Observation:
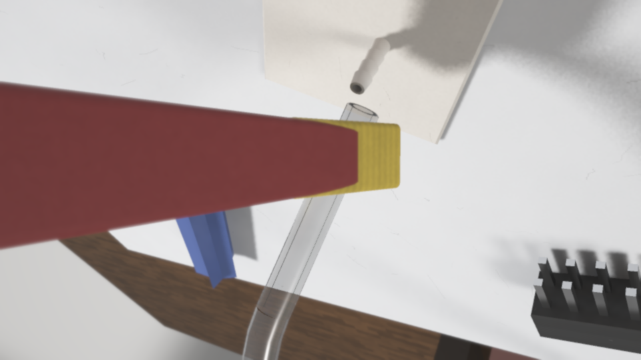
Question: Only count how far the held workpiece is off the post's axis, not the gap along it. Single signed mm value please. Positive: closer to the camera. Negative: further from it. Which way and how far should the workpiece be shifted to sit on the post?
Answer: 0.9
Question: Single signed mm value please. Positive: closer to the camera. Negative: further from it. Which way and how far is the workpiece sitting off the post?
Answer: -0.9
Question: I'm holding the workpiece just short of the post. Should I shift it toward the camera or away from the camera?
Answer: I should shift it toward the camera.
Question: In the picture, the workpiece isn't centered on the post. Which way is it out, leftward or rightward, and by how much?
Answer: Rightward, 3.4 mm
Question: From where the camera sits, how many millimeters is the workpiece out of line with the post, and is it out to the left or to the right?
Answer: 3.4 mm, to the right
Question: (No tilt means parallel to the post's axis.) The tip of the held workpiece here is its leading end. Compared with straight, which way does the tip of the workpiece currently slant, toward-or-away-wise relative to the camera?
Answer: Toward the camera
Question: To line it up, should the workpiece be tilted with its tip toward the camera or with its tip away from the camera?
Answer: Tilt it 32° with its tip away from the camera.
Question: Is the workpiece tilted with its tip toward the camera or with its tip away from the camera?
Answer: It's tilted 32° with its tip toward the camera.
